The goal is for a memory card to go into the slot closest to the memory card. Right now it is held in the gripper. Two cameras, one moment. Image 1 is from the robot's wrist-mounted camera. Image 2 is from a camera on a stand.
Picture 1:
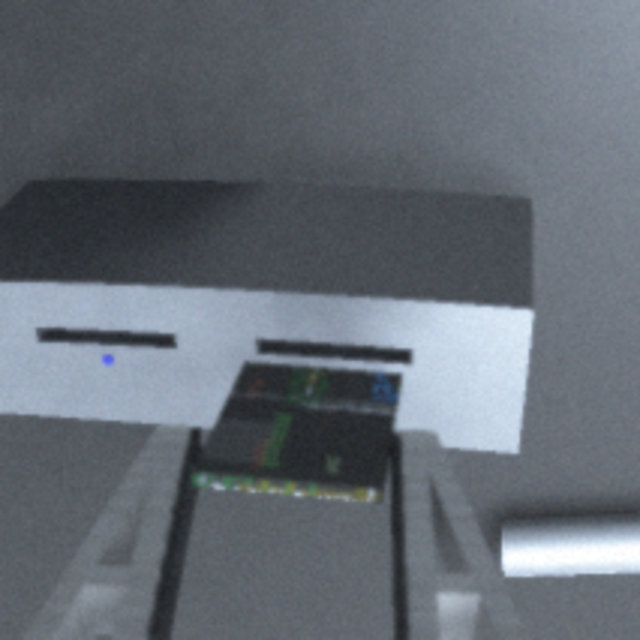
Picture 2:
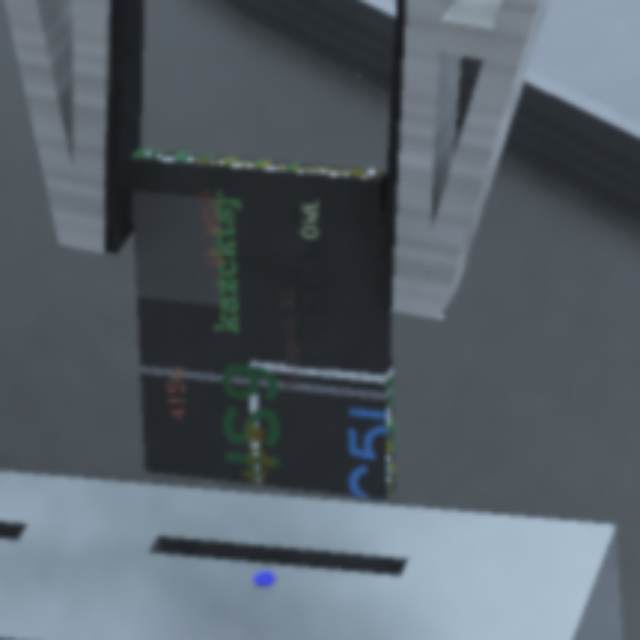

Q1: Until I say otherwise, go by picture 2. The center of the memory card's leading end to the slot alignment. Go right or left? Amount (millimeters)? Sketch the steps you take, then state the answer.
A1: Leading end at (269, 482), slot at (277, 555)
Gap along the axis ≈ 7.5 mm
Pushed straight in, it lands at (276, 549)
Its miss has a component of 0.8 px left
Scale that way ≈ 10.6 px/mm
Offset = 0.8 / 10.6 = 0.1 mm
=> 0.1 mm right

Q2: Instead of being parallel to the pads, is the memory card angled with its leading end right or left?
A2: right

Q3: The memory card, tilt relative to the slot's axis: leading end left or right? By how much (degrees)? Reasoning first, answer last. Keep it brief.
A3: Leading end at (269, 482)
30 mm back along its center line: (258, 183)
If it were straight, that would be at (239, 200)
The difference has a component of 20.9 px right
At about 11.02 px/mm, that's 20.9 / 11.02 = 1.9 mm
Its rear end leans asin(1.9 / 30) = 4° that way, so its leading end points left
=> 4° left

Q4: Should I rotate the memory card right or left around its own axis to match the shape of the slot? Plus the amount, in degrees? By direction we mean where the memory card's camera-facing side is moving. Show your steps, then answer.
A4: Across its leading end, its midline runs from (148, 468) to (392, 496)
Matched to the slot, that would run from (147, 469) to (392, 495)
So it's rolled about 1° left
=> 1° right

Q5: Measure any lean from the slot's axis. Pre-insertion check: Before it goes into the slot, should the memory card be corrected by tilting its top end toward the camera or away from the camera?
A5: Its top end should be tilted 6° toward the camera.

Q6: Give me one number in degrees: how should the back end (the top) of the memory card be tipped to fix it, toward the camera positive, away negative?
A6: +6°

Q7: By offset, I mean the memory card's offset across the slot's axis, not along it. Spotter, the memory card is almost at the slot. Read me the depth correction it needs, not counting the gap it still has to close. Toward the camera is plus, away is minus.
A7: +1.0 mm
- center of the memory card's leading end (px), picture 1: (322, 372)
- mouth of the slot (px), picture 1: (333, 351)
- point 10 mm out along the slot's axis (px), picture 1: (323, 387)
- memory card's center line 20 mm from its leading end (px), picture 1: (301, 439)
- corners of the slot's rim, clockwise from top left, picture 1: (255, 338), (413, 349), (412, 365), (256, 353)
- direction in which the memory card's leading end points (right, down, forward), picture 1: [0.12, -0.55, 0.83]
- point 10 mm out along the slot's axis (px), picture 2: (268, 465)
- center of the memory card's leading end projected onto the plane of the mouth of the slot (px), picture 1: (330, 345)
